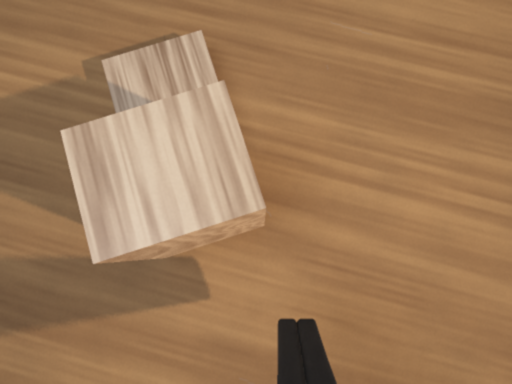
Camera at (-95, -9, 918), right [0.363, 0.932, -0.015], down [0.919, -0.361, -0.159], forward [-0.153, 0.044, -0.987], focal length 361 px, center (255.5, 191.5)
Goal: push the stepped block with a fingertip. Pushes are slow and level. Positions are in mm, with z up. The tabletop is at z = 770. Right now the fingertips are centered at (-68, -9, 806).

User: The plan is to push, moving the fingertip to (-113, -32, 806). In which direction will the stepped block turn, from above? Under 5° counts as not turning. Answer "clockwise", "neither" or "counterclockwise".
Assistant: clockwise
